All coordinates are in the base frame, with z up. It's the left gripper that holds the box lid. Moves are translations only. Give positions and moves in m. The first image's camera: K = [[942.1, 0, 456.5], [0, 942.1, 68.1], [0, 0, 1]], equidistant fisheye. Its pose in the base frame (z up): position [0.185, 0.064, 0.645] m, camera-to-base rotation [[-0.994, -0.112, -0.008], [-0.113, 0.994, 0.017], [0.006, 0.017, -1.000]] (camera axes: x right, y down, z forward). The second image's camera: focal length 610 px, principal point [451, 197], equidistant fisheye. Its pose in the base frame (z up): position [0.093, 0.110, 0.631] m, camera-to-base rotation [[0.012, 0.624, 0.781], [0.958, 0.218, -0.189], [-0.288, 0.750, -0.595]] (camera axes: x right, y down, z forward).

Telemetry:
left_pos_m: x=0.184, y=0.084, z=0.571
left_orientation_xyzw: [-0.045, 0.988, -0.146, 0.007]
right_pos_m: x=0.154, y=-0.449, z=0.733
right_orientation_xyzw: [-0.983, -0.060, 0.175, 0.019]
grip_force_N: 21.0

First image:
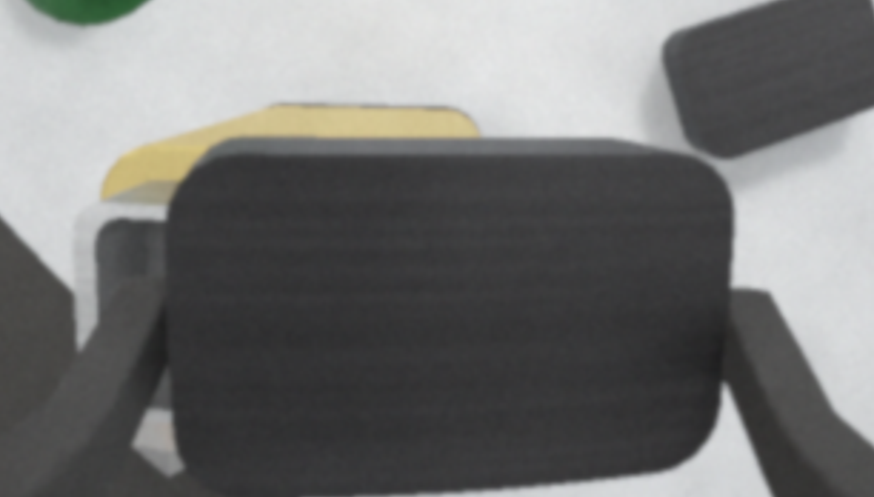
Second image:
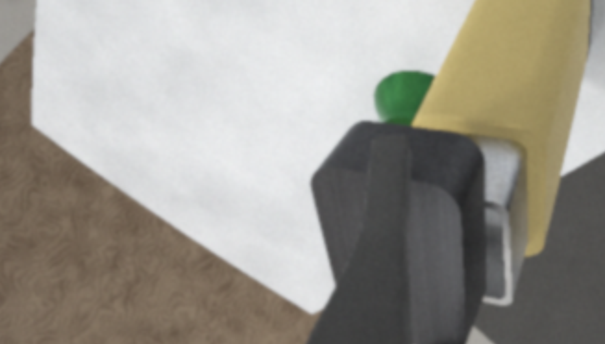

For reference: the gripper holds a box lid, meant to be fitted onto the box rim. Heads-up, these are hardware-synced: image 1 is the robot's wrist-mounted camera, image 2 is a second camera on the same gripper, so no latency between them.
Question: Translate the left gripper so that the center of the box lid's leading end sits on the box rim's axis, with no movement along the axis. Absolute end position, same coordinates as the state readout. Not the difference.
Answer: x=0.199, y=0.091, z=0.571
